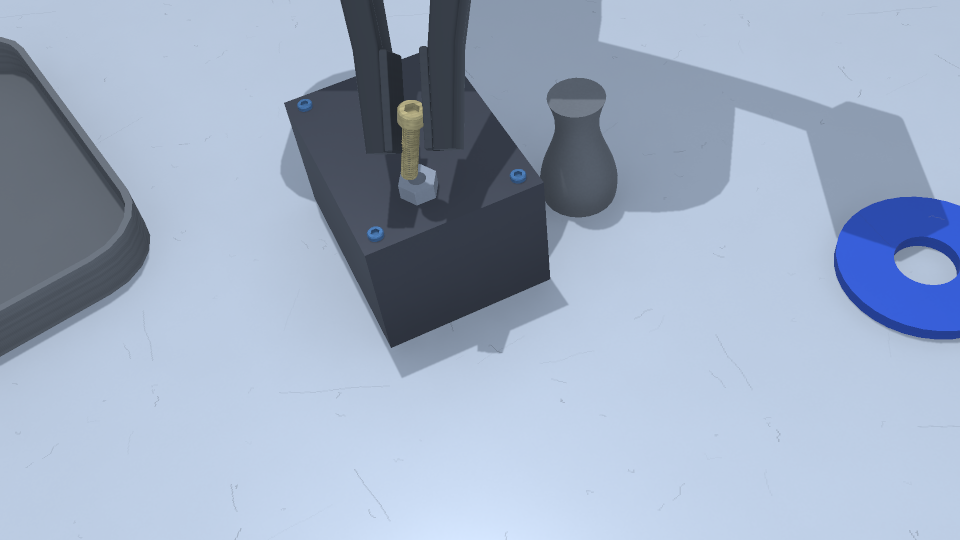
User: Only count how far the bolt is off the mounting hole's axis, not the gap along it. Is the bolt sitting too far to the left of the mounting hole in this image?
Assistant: Yes
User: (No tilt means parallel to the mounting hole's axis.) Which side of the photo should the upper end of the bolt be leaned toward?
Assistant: The left.
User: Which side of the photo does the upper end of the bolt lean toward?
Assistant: The right.
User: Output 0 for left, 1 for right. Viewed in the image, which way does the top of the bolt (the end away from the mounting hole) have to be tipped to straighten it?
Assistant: 0
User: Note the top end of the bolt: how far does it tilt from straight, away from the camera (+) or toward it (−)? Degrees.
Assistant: -4°
